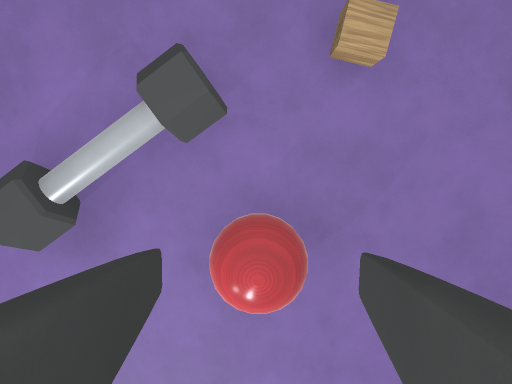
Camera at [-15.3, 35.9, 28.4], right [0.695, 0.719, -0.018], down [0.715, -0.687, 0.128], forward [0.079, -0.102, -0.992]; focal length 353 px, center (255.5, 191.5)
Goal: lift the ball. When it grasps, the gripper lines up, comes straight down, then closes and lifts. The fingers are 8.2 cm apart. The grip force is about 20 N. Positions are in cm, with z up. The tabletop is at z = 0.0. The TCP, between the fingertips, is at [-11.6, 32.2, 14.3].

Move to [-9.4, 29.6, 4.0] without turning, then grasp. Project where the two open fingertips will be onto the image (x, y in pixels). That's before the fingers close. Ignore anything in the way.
[198, 265] and [313, 267]

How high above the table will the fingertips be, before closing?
4.0 cm

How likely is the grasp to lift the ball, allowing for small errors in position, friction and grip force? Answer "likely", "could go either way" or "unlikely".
likely
